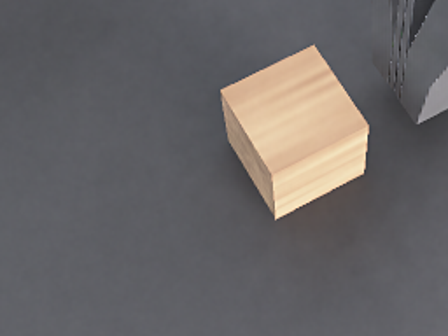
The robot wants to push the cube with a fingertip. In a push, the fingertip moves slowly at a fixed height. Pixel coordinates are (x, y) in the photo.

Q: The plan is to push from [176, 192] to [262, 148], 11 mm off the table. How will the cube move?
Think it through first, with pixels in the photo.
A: In the photo, it goes mostly right.
The center of mass is at [294, 133].
The push's line passes through the center of mass.
Pushing right, through the center of mass, slides it with almost no turn.
Answer: It slides along with almost no turn.
